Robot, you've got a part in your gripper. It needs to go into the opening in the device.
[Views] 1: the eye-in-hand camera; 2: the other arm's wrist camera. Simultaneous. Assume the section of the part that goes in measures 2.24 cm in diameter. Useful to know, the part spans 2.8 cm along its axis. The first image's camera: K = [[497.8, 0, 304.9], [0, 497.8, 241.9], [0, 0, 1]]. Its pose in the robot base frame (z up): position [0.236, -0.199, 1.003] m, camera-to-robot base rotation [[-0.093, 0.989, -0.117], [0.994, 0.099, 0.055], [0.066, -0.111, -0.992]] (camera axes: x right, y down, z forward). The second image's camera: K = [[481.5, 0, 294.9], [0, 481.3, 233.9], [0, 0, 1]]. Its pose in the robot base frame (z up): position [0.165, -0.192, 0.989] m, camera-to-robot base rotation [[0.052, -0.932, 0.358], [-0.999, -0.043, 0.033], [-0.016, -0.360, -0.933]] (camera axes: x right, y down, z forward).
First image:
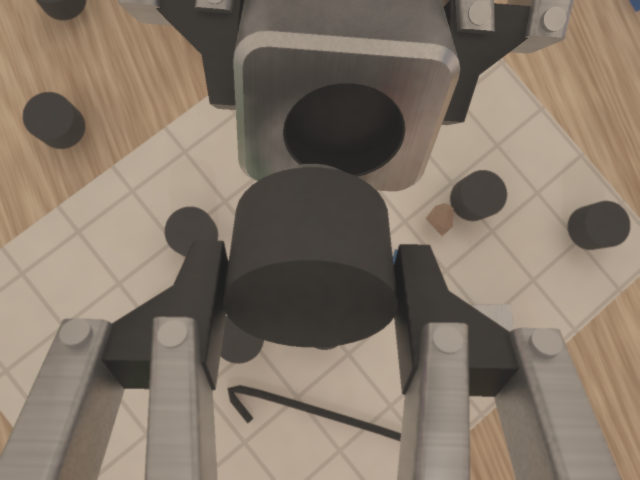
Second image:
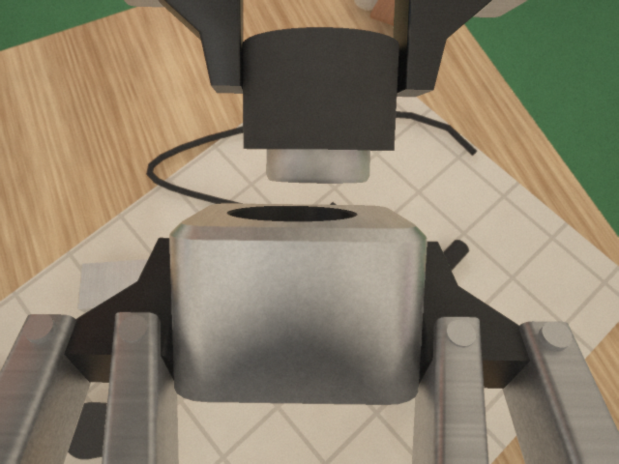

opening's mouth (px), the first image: (343, 135)
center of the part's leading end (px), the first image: (312, 199)
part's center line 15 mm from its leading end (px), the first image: (311, 254)
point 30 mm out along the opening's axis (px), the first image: (348, 254)
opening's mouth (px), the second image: (292, 212)
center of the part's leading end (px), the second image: (317, 180)
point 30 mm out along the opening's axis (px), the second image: (294, 47)
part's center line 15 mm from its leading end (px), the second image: (318, 109)
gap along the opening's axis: 0.005 m
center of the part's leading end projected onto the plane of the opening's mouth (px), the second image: (317, 205)
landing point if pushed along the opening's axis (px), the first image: (312, 181)
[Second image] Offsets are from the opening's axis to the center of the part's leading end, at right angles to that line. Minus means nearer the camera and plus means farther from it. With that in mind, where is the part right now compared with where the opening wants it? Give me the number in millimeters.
+14 mm
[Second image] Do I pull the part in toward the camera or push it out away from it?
Pull it in toward the camera, 14 mm.
